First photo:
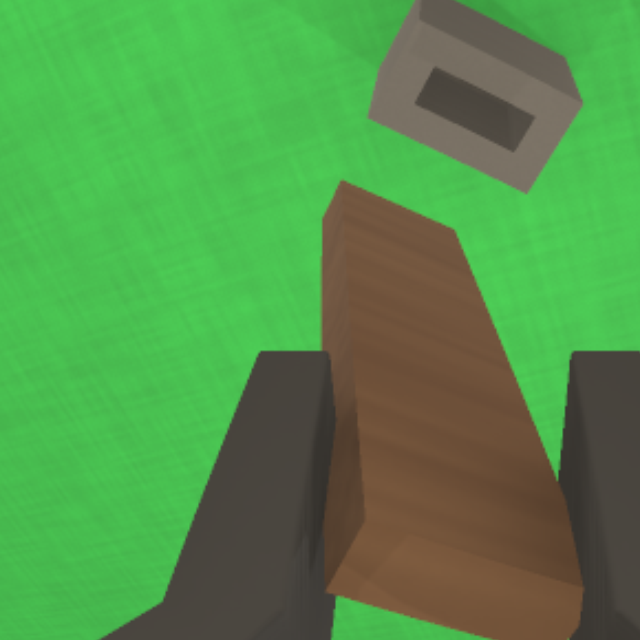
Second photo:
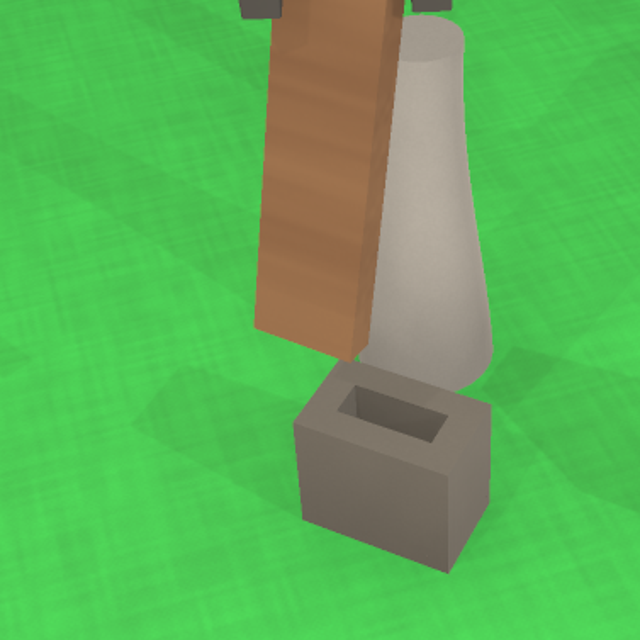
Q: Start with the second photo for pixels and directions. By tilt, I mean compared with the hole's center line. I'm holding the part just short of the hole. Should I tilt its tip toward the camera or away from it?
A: Away from the camera.
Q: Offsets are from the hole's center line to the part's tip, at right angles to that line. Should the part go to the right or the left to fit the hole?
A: It should go to the right.
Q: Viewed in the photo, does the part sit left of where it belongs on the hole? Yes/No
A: Yes
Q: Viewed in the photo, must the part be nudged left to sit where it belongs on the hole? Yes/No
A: No
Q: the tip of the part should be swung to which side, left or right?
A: right
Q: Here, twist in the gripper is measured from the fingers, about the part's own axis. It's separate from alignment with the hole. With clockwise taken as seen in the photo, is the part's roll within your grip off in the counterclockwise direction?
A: No
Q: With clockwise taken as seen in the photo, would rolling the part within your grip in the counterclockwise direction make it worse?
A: No
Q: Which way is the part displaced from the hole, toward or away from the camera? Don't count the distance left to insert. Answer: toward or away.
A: toward
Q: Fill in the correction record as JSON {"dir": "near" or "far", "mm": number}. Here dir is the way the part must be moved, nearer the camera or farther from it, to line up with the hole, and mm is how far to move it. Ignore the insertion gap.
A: {"dir": "far", "mm": 8.1}
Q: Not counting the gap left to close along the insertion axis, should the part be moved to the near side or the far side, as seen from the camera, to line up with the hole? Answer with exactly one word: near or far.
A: far
